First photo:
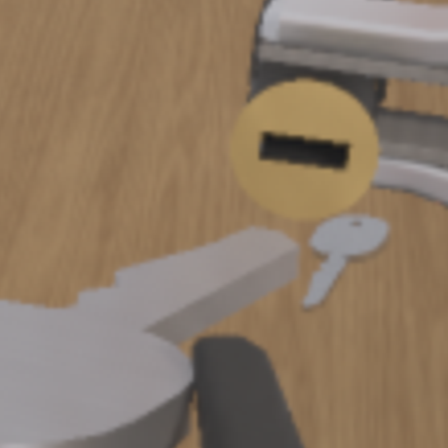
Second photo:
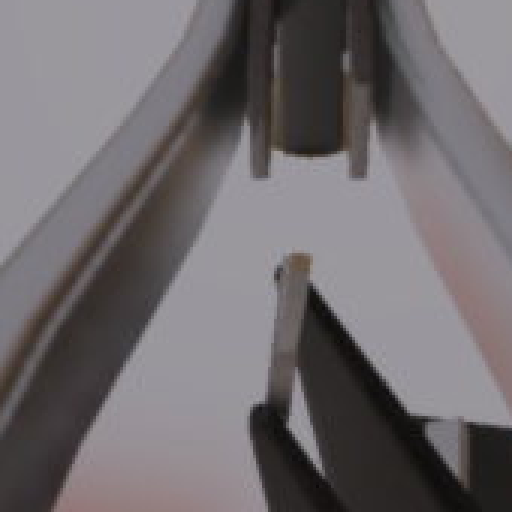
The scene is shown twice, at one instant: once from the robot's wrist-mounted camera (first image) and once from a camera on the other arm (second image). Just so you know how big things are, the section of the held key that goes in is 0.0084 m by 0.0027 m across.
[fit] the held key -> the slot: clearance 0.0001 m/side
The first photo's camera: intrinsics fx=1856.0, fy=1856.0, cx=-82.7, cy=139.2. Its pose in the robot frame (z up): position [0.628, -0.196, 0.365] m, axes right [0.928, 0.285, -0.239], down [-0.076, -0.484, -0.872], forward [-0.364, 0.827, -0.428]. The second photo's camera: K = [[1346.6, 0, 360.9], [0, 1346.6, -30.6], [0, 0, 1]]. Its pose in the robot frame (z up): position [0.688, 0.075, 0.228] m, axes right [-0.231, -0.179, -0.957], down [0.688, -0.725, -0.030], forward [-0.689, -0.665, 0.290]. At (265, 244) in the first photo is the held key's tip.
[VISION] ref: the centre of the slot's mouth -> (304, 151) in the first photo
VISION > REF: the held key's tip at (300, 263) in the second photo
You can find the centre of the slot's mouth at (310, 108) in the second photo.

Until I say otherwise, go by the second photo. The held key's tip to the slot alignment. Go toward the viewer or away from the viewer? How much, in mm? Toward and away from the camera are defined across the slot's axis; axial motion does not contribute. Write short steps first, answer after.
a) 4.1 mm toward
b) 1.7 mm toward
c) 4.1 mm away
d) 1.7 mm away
The second photo: tip at (300, 263), slot at (310, 108)
The first photo: tip at (265, 244), slot at (304, 151)
Let g be the gap along the axis, d the offset away from the second photo's camera, and s the offset to the right in the second photo
s ≈ -1.0 mm
In the second photo it looks 19.5 mm out along the axis: 0.69 g - 0.72 d = 19.5
In the first photo it looks -1.7 mm across the axis (right is positive): -1.0 d + 0.03 s = -1.7
Solving: g = 30.0 mm, d = 1.7 mm
Final answer: b

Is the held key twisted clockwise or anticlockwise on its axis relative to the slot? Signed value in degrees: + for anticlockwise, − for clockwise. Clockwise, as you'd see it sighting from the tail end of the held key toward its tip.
5

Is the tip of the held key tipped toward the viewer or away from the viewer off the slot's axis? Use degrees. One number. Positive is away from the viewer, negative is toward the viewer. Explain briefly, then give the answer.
Tip at (300, 263)
50 mm back along its center line: (282, 353)
If it were straight, that would be at (299, 469)
The difference has a component of 103.8 px away from the viewer
At about 5.8 px/mm, that's 103.8 / 5.8 = 17.9 mm
Its tail end leans asin(17.9 / 50) = 21° that way, so its tip points toward the viewer
Final answer: -21

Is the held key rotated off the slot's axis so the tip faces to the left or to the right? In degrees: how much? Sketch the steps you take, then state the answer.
Tip at (300, 263)
50 mm back along its center line: (282, 353)
If it were straight, that would be at (299, 469)
The difference has a component of 18.2 px to the left
At about 6.47 px/mm, that's 18.2 / 6.47 = 2.8 mm
Its tail end leans asin(2.8 / 50) = 3° that way, so its tip points to the right
Final answer: right, 3°

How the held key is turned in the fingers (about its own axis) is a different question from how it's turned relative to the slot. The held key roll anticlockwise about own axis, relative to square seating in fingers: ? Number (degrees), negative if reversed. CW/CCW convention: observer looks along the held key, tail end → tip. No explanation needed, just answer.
-3

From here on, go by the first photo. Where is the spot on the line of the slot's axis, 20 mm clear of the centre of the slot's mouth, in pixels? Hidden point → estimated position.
(291, 218)

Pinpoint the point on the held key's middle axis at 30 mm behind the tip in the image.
(87, 336)

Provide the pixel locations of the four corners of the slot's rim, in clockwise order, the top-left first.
(261, 130), (351, 142), (346, 171), (257, 159)

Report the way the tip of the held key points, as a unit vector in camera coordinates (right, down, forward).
[0.57, -0.17, 0.80]

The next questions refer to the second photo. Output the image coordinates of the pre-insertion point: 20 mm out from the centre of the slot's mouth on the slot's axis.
(308, 223)

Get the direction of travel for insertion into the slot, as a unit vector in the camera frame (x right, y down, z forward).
[0.03, -0.76, -0.65]

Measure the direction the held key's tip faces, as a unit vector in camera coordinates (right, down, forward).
[0.10, -0.48, -0.87]

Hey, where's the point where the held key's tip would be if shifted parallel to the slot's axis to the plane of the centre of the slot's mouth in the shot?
(301, 97)

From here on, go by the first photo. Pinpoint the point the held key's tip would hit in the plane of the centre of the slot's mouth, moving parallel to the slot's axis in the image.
(288, 139)

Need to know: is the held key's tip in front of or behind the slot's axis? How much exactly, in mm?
in front, 0.9 mm

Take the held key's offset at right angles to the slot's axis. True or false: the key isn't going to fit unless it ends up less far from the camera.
False
